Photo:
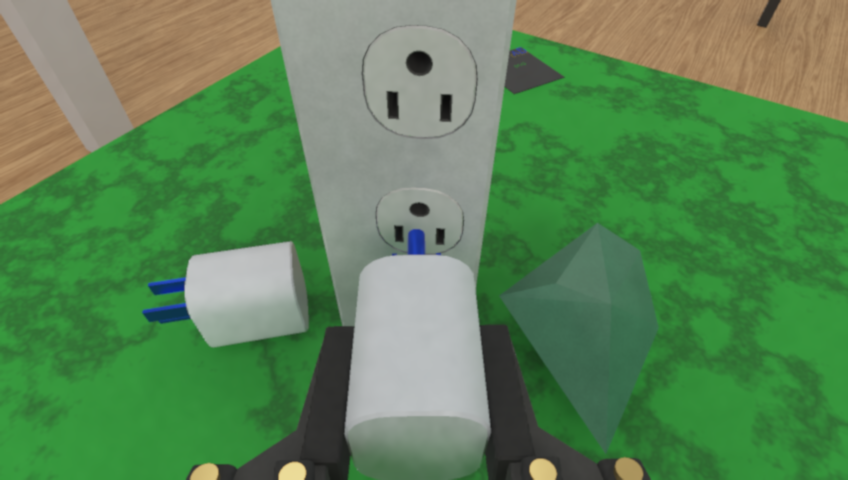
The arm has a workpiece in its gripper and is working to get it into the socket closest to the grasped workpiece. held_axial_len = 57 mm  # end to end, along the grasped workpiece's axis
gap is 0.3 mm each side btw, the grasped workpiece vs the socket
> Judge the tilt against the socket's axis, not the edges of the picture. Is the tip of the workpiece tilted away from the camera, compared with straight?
Yes
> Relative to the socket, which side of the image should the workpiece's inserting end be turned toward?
Right
